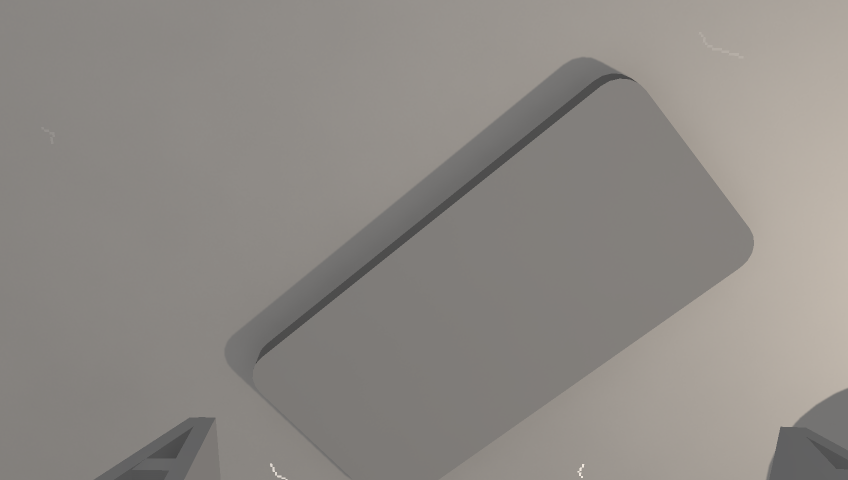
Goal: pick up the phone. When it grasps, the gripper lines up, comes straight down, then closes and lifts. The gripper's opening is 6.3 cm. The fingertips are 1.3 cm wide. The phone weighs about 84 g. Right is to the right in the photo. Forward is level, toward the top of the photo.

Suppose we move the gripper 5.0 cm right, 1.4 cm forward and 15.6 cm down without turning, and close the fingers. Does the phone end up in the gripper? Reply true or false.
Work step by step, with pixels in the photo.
Open fingertips: (511, 90) and (728, 94)
Their height above the table: 0.7 cm
Way in: clear.
The fingers overlap it by 0.2 cm from their tips.
They meet a corner or a slope.
That's too steep for friction to hold.
Answer: false
